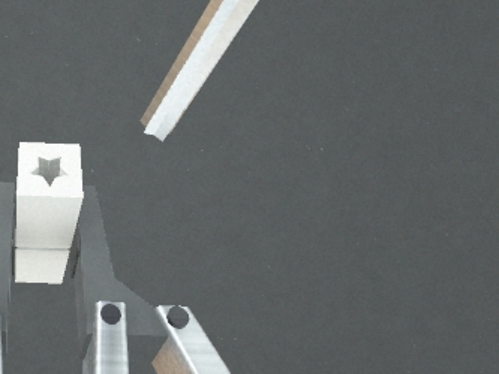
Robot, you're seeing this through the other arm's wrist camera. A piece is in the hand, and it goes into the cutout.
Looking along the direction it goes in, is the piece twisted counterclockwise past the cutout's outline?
Yes.

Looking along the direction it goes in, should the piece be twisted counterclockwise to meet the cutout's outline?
No.

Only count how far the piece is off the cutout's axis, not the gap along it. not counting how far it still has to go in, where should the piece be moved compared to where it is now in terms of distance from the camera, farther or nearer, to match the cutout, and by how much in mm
nearer, 20.6 mm

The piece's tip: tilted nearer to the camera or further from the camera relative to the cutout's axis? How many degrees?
13 degrees nearer

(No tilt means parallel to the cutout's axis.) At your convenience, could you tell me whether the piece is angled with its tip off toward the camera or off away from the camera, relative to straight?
Toward

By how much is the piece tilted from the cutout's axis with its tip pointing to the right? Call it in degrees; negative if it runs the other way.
-11

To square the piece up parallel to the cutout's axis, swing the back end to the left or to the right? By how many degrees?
11 degrees left

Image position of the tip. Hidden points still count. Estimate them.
(154, 130)

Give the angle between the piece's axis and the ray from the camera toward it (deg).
61

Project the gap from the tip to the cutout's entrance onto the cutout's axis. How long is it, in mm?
1.8 mm

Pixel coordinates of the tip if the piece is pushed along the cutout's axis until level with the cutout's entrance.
(152, 134)
